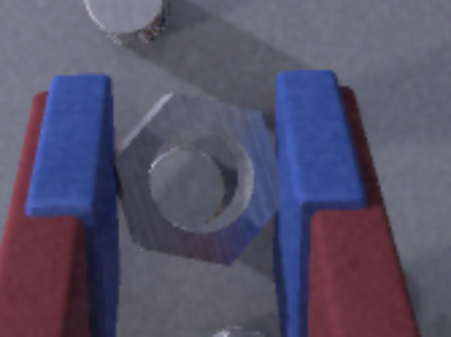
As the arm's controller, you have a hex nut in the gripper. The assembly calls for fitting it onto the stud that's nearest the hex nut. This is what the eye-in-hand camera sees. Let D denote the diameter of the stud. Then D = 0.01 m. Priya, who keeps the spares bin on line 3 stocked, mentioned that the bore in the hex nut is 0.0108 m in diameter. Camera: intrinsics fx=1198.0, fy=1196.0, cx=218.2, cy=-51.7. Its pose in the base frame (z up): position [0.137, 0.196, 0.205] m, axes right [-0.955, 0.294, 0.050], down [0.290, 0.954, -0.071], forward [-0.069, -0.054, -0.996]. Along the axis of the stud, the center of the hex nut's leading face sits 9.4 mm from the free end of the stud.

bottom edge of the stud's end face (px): [183, 232]
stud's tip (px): [183, 190]
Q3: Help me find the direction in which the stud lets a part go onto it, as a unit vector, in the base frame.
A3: [0.00, 0.09, -1.00]
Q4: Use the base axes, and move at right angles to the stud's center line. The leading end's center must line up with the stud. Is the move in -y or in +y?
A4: +y
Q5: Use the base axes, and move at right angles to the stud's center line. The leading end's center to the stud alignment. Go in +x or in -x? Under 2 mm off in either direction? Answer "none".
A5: none
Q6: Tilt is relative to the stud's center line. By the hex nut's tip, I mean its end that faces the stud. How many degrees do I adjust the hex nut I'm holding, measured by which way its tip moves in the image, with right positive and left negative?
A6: 9°
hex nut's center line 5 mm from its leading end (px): [196, 177]
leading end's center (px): [189, 176]
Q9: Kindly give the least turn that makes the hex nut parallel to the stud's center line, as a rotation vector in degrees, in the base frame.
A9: [3, 8, 1]
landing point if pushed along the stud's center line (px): [189, 173]
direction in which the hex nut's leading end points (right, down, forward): [-0.18, 0.15, 0.97]
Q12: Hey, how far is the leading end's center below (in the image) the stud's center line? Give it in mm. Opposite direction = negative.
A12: -1.9
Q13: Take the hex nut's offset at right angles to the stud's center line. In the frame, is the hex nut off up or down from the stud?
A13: up
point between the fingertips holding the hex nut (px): [195, 176]
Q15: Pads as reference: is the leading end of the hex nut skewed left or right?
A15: left
